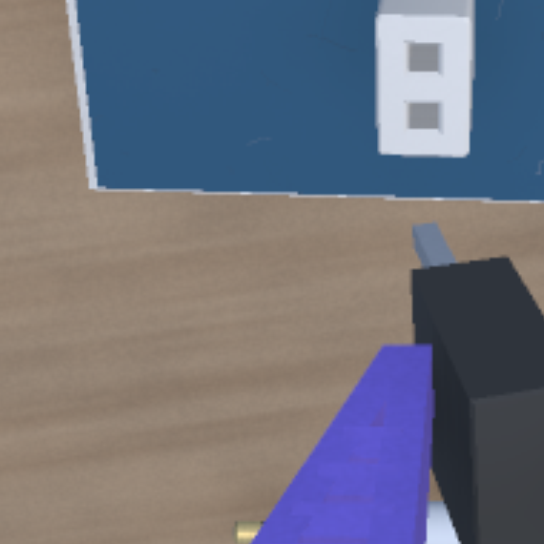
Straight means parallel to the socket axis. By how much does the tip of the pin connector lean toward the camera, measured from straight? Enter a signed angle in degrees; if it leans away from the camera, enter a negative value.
-11°
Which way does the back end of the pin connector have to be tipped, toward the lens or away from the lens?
Away from the lens
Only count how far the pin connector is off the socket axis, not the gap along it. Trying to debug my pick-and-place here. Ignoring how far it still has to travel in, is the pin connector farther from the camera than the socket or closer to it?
Farther
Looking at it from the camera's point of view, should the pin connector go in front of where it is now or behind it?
front
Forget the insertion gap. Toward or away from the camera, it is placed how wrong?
Too far away from the camera
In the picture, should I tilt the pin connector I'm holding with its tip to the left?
No
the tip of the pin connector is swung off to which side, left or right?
left
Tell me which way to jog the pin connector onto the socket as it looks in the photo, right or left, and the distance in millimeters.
Left, 2.7 millimeters
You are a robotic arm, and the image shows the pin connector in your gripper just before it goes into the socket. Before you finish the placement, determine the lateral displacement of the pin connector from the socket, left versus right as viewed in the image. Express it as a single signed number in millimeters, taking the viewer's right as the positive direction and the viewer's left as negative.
+2.7 mm
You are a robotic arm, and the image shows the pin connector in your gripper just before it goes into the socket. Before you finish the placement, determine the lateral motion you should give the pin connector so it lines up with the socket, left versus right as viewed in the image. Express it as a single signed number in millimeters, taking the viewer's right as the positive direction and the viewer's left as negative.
-2.7 mm
